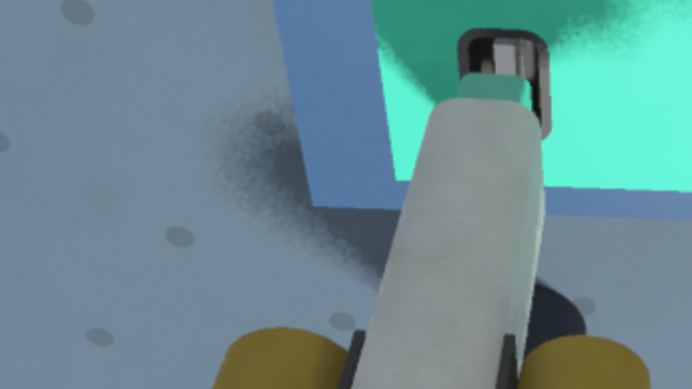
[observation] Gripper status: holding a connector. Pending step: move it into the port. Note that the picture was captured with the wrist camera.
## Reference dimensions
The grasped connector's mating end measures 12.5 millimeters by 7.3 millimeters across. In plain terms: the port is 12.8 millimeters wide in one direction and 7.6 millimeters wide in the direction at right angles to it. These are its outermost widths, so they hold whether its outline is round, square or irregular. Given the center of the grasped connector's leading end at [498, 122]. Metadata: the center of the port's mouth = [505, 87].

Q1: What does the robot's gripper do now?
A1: It's lined up and straight, so push it straight in.
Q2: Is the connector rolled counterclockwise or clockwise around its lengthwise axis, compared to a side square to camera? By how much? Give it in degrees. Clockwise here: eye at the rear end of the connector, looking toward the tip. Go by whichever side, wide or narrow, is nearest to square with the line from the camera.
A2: 13° counterclockwise
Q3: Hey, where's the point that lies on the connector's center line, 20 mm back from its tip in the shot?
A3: [473, 240]
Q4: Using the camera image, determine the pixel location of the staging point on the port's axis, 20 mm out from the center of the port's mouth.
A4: [482, 197]
